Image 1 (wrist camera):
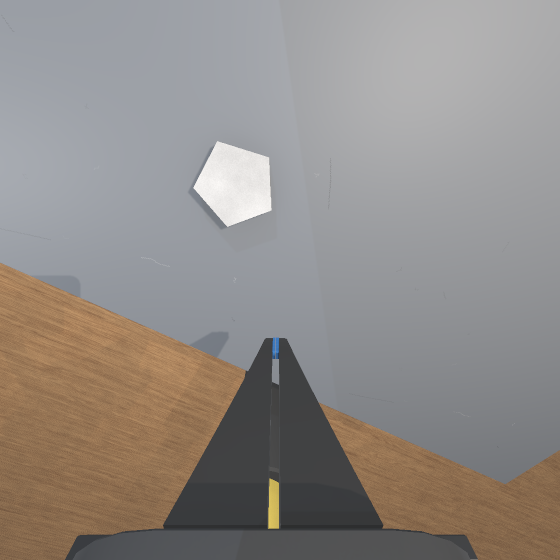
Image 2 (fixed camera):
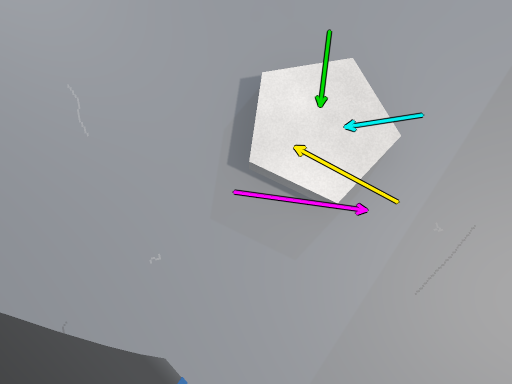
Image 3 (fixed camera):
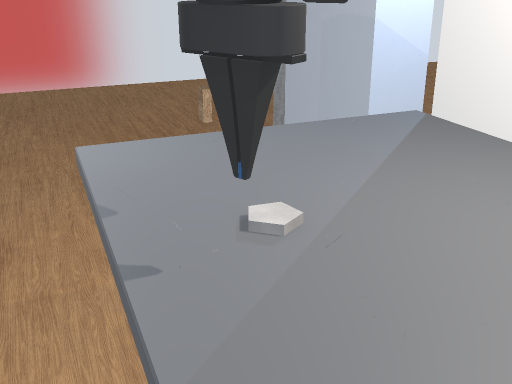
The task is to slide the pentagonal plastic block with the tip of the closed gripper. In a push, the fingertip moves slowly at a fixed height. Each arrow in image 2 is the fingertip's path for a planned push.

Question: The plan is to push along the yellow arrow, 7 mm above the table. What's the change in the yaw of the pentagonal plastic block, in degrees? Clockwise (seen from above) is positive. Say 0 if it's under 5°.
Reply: 29
